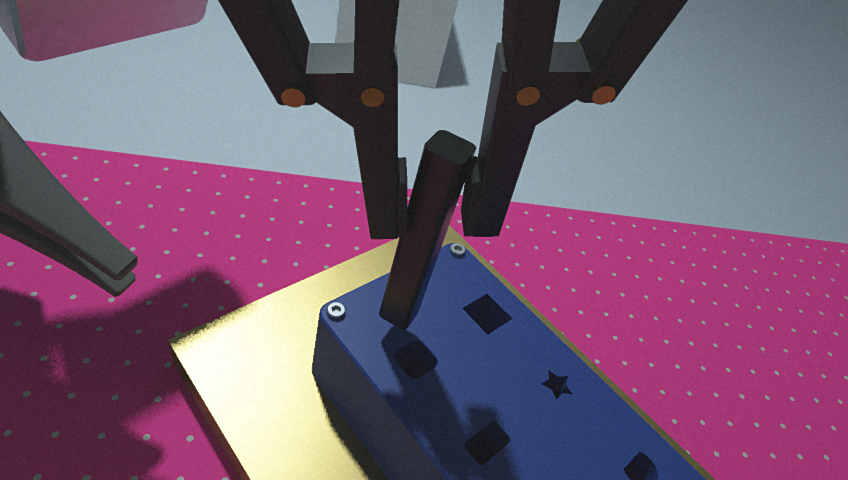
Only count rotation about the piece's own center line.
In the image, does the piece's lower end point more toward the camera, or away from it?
Away
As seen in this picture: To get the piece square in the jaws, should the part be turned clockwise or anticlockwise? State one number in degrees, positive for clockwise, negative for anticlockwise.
-31
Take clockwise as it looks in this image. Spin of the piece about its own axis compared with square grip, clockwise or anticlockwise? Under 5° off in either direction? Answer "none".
Clockwise
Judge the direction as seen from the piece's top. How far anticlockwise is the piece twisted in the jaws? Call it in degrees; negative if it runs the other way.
-31
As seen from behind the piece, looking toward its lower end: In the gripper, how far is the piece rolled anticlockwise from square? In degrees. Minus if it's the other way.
-31
